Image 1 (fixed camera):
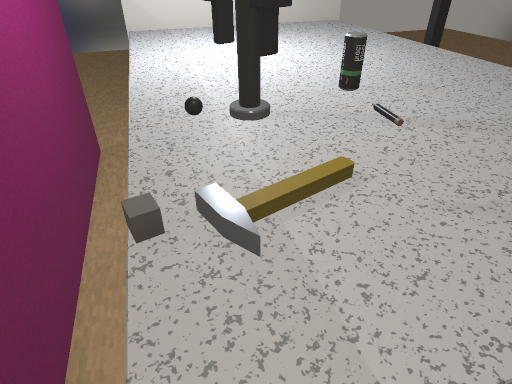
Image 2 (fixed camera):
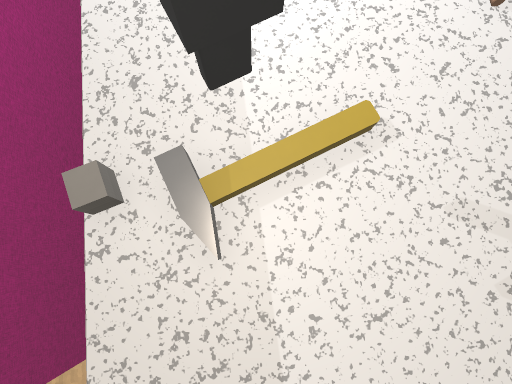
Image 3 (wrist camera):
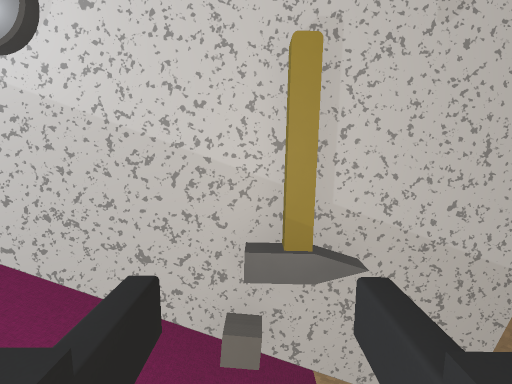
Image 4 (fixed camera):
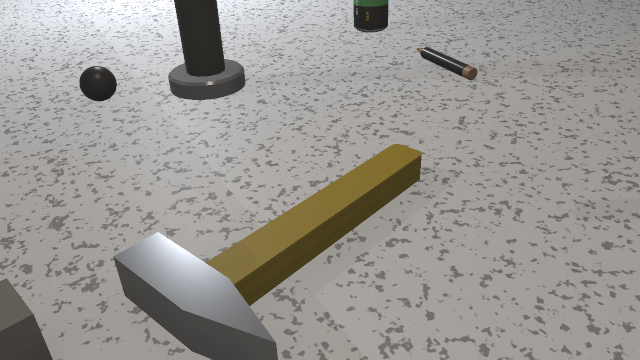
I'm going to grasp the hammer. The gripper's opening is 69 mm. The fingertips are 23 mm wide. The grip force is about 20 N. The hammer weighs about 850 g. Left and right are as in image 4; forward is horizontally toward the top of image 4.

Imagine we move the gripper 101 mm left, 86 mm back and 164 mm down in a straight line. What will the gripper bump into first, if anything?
Nothing
